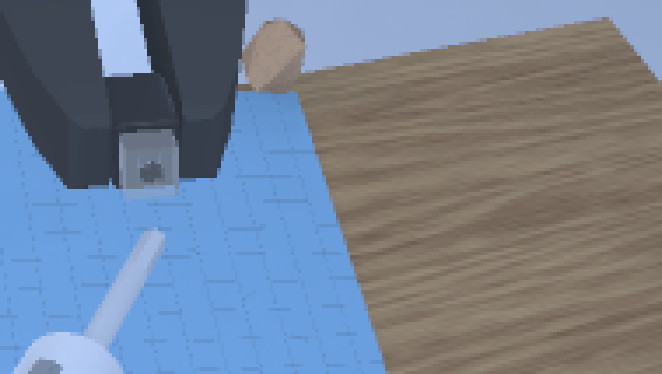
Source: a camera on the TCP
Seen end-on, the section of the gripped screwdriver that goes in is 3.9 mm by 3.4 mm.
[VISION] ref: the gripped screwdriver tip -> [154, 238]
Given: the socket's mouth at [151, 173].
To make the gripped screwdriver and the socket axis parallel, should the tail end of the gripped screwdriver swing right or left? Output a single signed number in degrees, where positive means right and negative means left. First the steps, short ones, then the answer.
Leading end at [154, 238]
30 mm back along its center line: [88, 352]
If it were straight, that would be at [189, 360]
The difference has a component of 94.3 px left
At about 7.47 px/mm, that's 94.3 / 7.47 = 12.6 mm
Its tail end leans asin(12.6 / 30) = 25° that way, so its leading end points right
So: +25

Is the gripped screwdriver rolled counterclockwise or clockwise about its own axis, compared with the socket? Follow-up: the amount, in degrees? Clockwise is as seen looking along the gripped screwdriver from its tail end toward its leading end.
Can't tell exactly from this view: somewhere between 20 deg clockwise and 20 deg counterclockwise. I'd look again from closer, or from another side.

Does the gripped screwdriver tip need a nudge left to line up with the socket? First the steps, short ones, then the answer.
Leading end at [154, 238], socket at [151, 173]
Gap along the axis ≈ 18.5 mm
Pushed straight in, it lands at [137, 176]
Its miss has a component of 14.6 px left
Scale that way ≈ 6.17 px/mm
Offset = 14.6 / 6.17 = 2.4 mm
So: no
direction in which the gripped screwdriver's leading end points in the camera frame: [0.36, -0.55, 0.75]
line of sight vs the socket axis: 32 deg
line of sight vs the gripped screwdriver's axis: 36 deg
